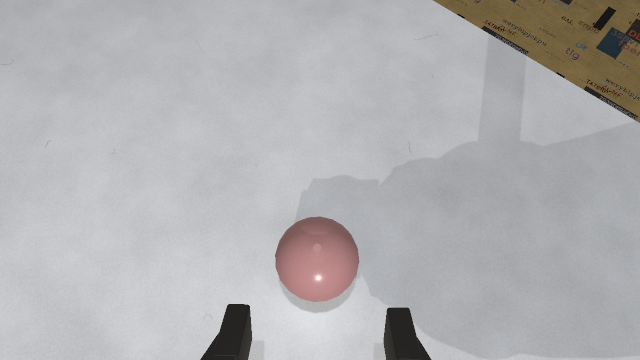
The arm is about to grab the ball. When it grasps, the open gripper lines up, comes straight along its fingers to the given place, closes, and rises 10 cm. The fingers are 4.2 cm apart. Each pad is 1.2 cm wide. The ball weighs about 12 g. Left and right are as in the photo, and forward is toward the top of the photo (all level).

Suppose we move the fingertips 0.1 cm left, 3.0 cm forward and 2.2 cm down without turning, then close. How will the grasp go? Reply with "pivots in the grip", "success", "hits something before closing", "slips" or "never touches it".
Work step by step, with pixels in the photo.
Open fingertips: (261, 246) and (369, 249)
Their height above the table: 2.5 cm
Way in: clear.
The fingers overlap it by 1.4 cm from their tips.
Width at the pads: 3.2 cm
Once gripped, the pads press on it about 15° from head-on.
Weight: about 12 g
Center of mass: (317, 258)
The pads can hold that.
Answer: success
